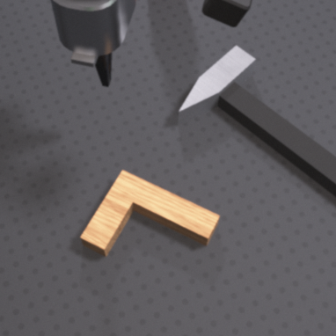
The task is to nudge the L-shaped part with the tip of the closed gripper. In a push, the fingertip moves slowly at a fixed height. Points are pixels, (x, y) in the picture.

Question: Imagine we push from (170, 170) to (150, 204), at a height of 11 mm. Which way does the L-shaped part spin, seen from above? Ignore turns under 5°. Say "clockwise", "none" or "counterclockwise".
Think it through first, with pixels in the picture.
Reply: In the picture, it goes mostly down.
The center of mass is at (145, 212).
The push's line passes through the center of mass.
Pushing down, through the center of mass, slides it with almost no turn.
Answer: none
